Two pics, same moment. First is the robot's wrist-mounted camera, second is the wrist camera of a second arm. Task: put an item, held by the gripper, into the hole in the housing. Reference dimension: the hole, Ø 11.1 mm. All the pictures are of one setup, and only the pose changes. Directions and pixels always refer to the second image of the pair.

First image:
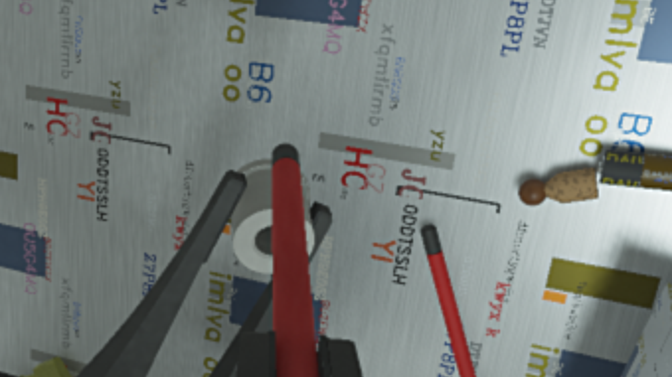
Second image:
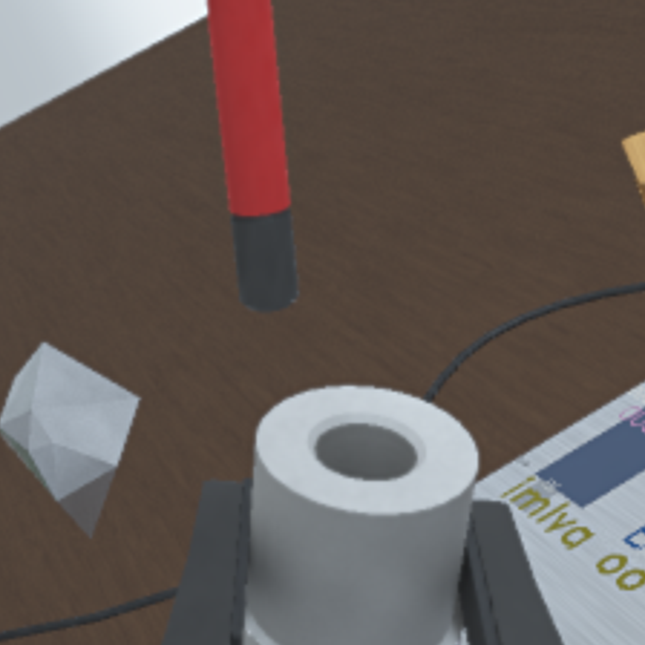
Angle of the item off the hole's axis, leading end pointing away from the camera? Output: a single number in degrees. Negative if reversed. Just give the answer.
-8
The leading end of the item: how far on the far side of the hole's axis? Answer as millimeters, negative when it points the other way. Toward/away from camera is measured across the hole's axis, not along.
27.9
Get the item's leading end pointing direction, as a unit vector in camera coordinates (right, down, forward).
[0.12, 0.93, 0.35]

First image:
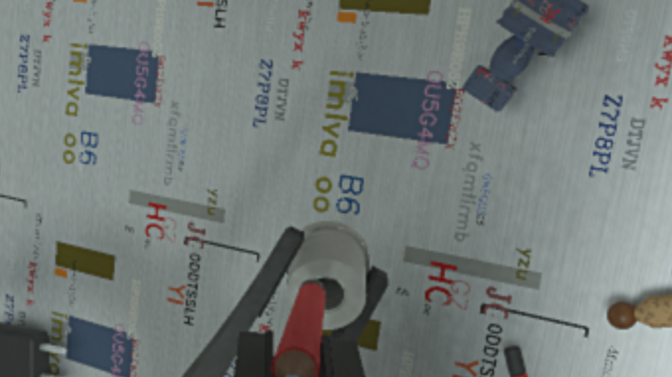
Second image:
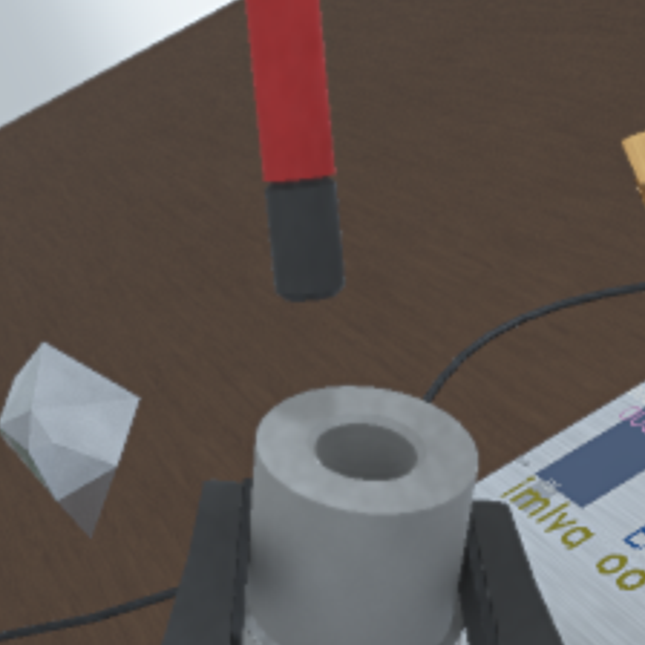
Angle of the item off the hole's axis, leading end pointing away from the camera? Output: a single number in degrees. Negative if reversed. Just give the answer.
-19
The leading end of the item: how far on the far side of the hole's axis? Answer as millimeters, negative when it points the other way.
5.6
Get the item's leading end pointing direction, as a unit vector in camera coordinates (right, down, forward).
[0.11, 0.98, 0.17]

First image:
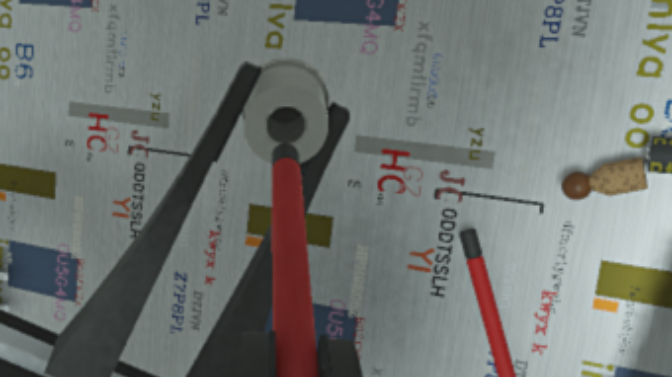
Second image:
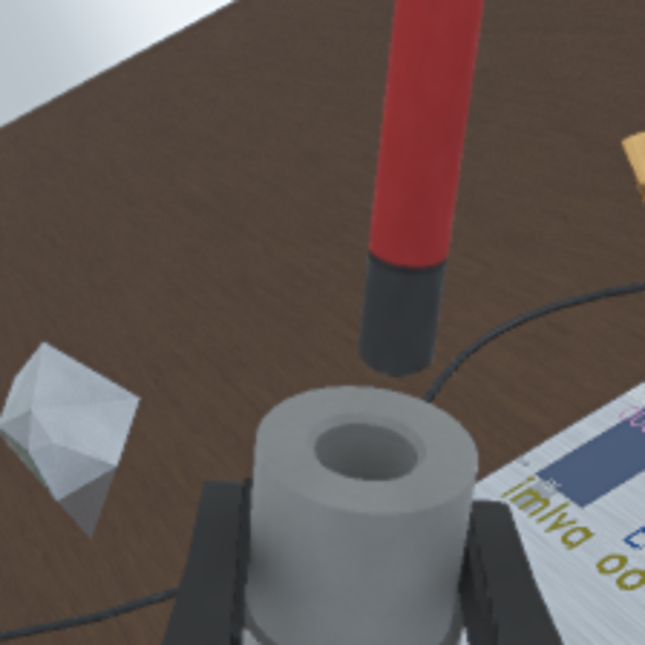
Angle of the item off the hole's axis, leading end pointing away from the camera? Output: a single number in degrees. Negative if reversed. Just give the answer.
0
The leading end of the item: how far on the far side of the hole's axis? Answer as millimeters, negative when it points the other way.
-3.5
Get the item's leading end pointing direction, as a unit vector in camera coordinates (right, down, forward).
[-0.03, 0.86, 0.50]

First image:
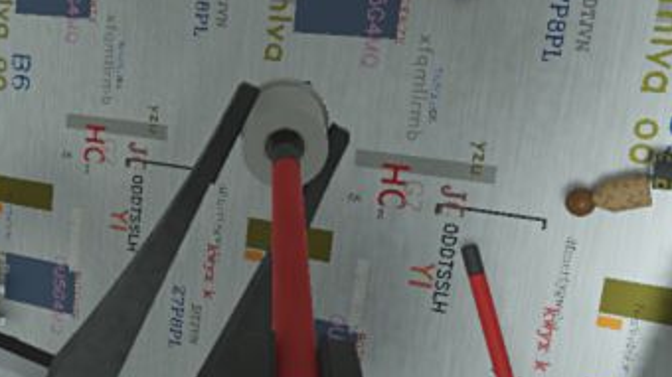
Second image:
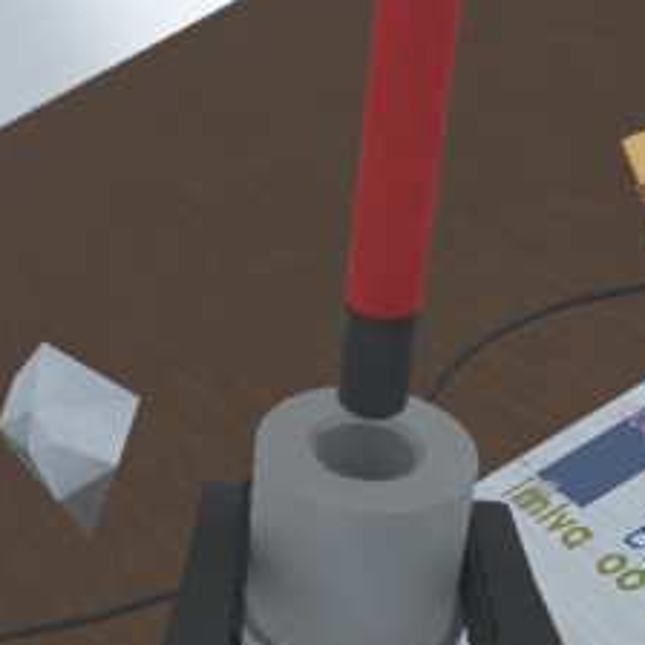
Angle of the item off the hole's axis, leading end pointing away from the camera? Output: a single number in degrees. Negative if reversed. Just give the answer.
0
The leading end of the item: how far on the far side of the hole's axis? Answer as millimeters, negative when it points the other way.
0.0
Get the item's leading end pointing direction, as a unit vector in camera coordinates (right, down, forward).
[-0.03, 0.86, 0.50]

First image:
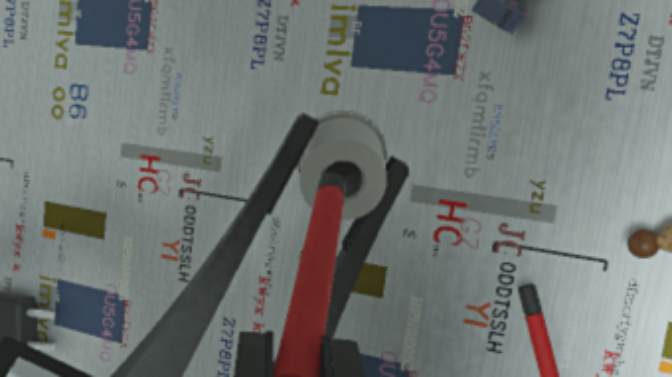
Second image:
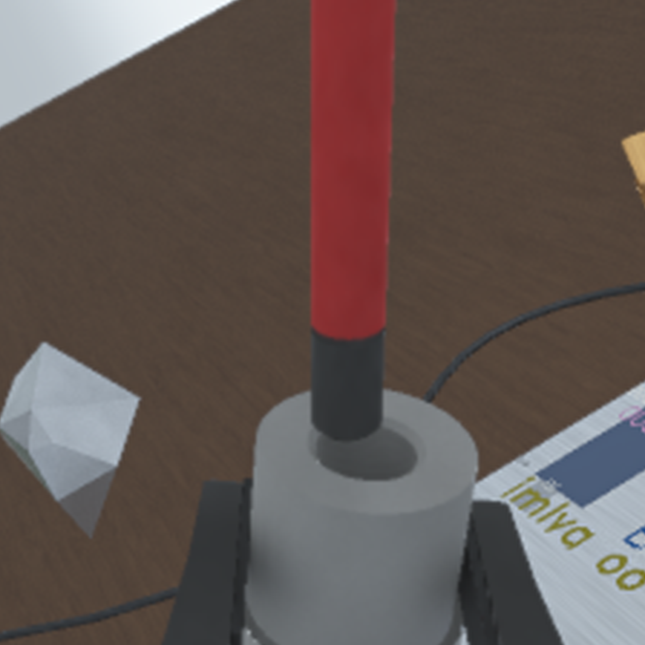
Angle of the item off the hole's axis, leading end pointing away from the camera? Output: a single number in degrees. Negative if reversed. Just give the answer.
0
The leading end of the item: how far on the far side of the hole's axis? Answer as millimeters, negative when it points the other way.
-1.6
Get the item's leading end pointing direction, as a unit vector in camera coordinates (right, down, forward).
[0.05, 0.87, 0.49]
